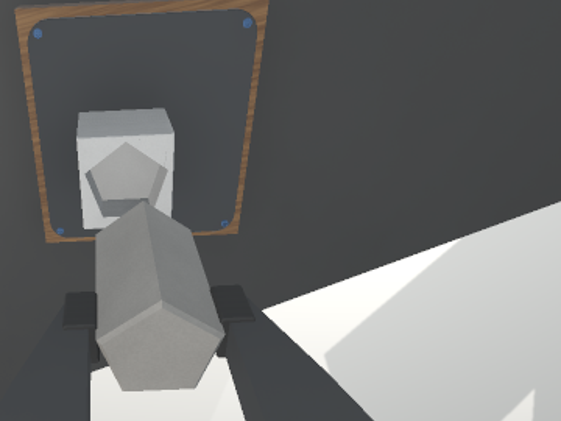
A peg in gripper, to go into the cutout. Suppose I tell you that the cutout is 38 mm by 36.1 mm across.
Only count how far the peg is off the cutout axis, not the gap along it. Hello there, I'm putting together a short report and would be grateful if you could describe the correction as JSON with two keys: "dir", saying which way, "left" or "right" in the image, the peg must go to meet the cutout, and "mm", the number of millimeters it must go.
{"dir": "left", "mm": 3.2}

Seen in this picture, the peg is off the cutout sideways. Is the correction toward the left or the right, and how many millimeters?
Toward the left, 3.2 mm
